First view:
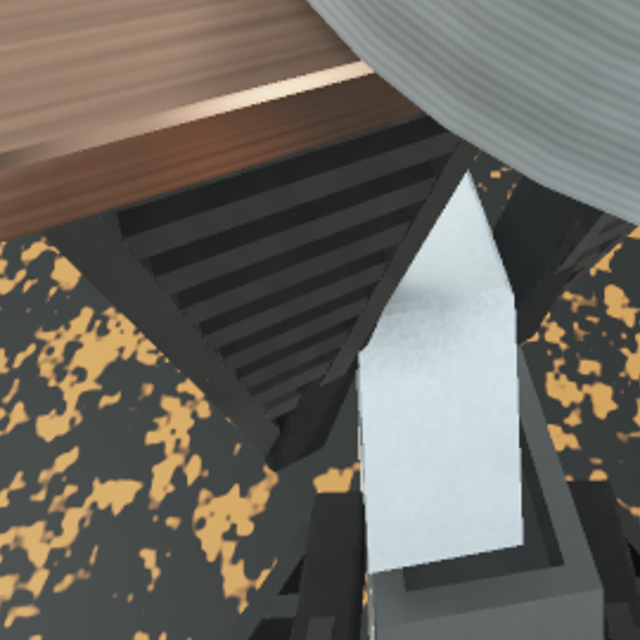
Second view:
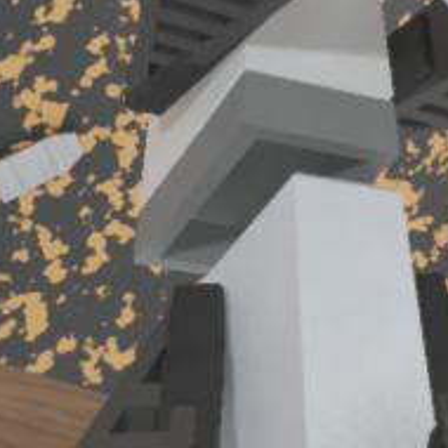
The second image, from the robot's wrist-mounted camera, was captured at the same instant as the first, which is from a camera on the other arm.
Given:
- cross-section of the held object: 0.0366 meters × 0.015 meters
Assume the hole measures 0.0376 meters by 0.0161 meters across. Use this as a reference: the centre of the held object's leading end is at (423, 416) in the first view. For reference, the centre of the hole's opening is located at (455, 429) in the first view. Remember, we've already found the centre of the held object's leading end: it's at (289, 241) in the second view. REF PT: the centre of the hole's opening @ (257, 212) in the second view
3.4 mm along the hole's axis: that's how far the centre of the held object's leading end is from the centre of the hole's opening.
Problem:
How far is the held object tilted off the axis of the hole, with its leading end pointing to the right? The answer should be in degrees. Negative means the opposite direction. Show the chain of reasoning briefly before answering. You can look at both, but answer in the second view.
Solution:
Leading end at (289, 241)
10 mm back along its center line: (293, 334)
If it were straight, that would be at (291, 334)
The difference has a component of 2.0 px to the right
At about 7.93 px/mm, that's 2.0 / 7.93 = 0.3 mm
Its tail end leans asin(0.3 / 10) = 2° that way, so its leading end points to the left
=> -2

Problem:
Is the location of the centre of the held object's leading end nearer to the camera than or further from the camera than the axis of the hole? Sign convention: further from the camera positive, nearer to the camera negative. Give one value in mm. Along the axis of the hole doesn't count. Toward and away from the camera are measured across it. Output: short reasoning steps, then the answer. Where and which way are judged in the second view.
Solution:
The second view: leading end at (289, 241), hole at (257, 212)
The first view: leading end at (423, 416), hole at (455, 429)
Let g be the gap along the axis, d the offset away from the second view's camera, and s the offset to the right in the second view
s ≈ 4.4 mm
In the second view it looks 3.2 mm out along the axis: 0.93 g + 0.37 d - 0.01 s = 3.2
In the first view it looks -3.8 mm across the axis (right is positive): -0.53 d - 0.85 s = -3.8
Solving: g = 3.4 mm, d = 0.1 mm
=> +0.1

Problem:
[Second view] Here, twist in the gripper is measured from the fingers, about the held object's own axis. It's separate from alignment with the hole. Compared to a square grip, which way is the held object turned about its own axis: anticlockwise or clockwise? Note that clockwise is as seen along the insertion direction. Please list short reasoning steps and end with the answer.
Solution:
Across its leading end, its midline runs from (242, 234) to (334, 247)
Square in the fingers, that would run from (239, 244) to (339, 238)
So it's rolled about 25° clockwise
=> clockwise
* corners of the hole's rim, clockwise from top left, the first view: (378, 332), (490, 319), (565, 565), (405, 592)
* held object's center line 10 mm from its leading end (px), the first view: (420, 335)
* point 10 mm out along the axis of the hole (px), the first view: (454, 348)
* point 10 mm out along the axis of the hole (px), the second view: (257, 301)
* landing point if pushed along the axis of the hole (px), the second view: (288, 212)
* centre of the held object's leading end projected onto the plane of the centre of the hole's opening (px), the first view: (424, 444)

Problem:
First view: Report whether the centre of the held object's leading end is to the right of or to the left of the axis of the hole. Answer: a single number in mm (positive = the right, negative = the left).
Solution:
-3.8

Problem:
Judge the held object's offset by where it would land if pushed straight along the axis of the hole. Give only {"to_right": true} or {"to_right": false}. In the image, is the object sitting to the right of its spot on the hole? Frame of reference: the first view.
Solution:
{"to_right": false}
